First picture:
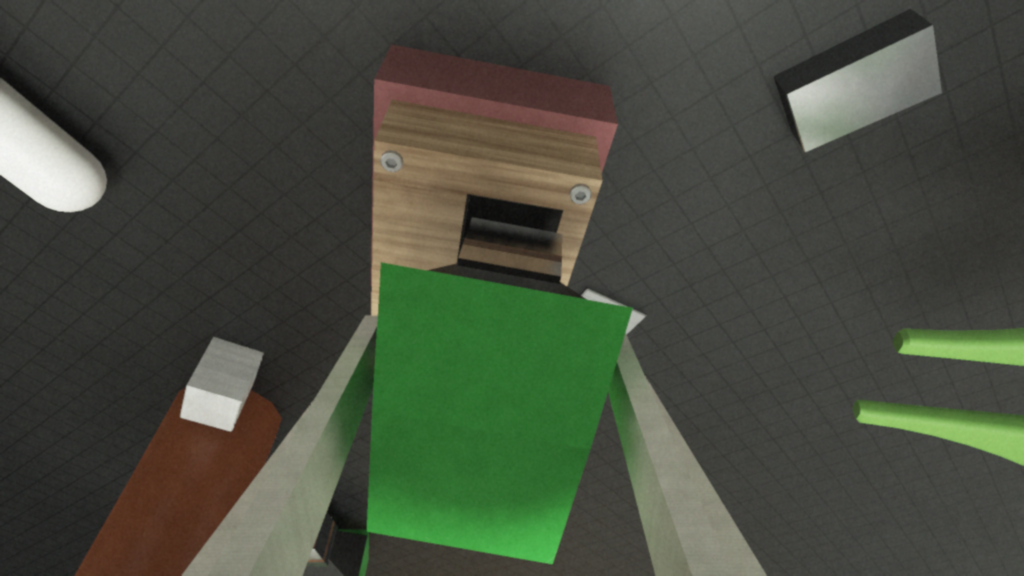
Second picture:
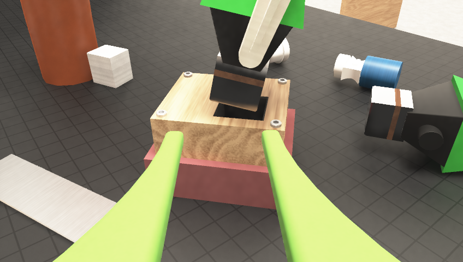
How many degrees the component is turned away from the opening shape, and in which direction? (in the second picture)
1.7° counterclockwise

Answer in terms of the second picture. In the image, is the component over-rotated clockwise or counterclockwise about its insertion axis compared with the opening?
counterclockwise

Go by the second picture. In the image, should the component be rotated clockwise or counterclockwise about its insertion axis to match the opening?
clockwise

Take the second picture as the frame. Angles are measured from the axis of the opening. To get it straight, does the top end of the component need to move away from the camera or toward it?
Toward

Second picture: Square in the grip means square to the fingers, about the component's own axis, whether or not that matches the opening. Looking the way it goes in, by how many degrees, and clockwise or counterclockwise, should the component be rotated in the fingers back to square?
It should be rotated 9.2° counterclockwise back to square.

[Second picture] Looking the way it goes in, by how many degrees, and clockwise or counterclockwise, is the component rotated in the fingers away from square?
It's rotated 9.2° clockwise away from square.

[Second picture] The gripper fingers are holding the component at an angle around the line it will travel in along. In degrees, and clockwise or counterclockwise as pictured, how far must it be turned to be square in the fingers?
9.2 degrees, counterclockwise

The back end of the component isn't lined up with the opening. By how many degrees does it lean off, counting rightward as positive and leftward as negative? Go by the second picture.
+11.6°

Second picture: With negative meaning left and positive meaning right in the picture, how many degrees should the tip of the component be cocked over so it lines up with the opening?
11.6°

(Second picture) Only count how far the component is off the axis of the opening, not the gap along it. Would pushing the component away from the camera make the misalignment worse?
No

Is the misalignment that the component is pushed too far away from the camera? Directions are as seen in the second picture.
No

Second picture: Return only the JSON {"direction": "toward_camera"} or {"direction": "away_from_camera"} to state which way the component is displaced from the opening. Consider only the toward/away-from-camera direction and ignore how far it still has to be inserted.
{"direction": "toward_camera"}

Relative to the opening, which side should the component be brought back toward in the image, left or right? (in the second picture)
Right

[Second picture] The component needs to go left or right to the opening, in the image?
Right

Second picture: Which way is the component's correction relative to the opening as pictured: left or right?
Right
